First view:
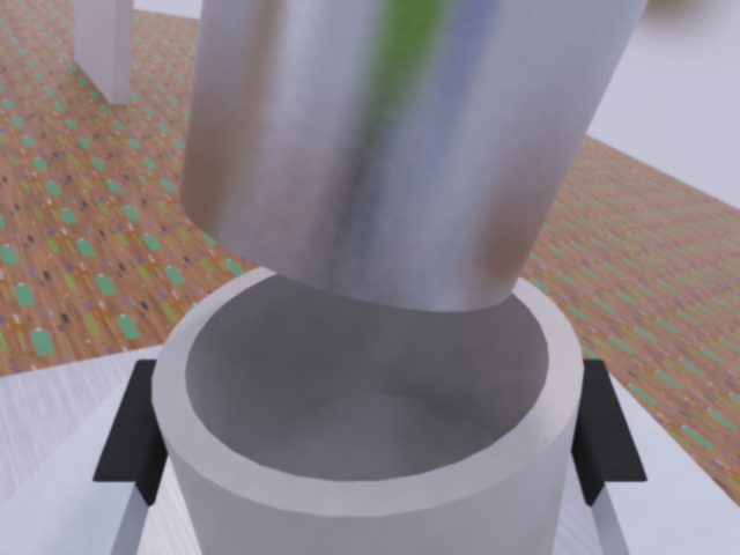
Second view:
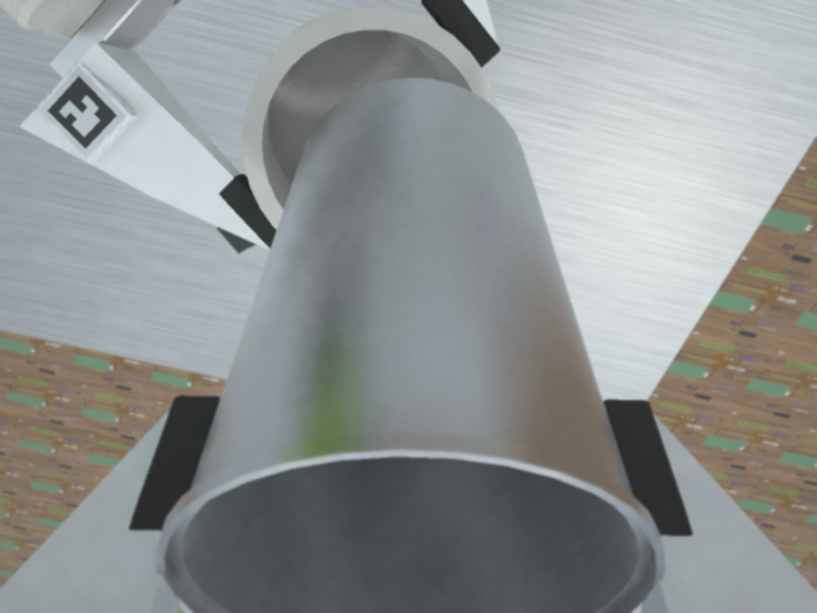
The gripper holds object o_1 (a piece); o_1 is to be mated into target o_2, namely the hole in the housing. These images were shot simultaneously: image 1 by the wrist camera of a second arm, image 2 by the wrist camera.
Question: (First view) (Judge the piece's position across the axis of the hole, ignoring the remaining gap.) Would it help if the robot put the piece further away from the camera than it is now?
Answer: No
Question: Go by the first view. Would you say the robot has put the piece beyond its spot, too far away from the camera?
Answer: Yes
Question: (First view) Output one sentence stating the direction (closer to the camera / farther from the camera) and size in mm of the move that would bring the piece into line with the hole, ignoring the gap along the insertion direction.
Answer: Move it 8.7 mm closer to the camera.
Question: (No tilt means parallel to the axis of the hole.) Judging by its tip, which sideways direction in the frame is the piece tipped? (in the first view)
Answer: Left
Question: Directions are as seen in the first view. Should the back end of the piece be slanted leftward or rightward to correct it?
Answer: It should be slanted leftward.
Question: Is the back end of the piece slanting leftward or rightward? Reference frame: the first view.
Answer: It slants rightward.
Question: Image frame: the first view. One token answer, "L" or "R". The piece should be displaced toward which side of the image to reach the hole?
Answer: R
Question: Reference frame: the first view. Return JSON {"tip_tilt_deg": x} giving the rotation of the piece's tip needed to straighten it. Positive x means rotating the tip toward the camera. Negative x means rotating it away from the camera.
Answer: {"tip_tilt_deg": -7}
